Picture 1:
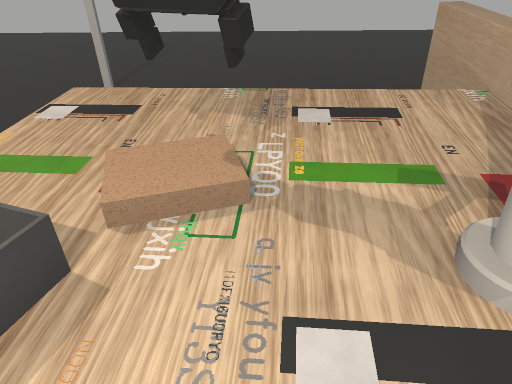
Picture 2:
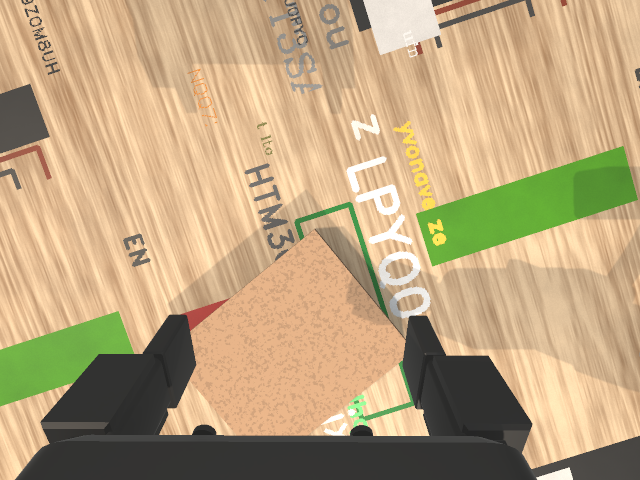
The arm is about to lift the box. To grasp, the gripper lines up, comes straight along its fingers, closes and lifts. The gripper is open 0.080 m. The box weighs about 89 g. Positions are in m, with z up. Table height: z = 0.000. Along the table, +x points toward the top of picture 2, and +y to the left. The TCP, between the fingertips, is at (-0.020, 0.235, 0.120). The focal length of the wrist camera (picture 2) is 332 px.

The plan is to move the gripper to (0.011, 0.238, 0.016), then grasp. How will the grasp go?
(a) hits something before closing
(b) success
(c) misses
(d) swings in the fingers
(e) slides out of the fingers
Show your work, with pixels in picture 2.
Open fingertips: (245, 241) and (362, 241)
Their height above the table: 0.016 m
Way in: clear.
The fingers overlap it by 0.015 m from their tips.
They meet a corner or a slope.
That's too steep for friction to hold.
Answer: e
